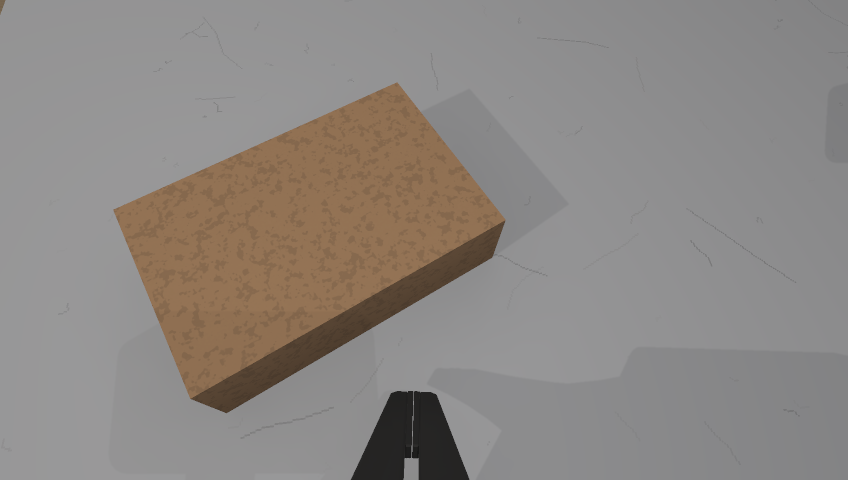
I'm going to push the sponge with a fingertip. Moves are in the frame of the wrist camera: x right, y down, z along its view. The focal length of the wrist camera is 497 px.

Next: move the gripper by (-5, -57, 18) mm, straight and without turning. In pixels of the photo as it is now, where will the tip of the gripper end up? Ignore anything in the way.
(400, 220)

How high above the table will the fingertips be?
21 mm

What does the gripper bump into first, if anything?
The sponge

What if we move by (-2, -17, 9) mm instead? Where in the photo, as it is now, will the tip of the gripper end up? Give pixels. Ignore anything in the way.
(408, 336)

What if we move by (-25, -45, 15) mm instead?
(344, 255)

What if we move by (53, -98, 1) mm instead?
(578, 90)
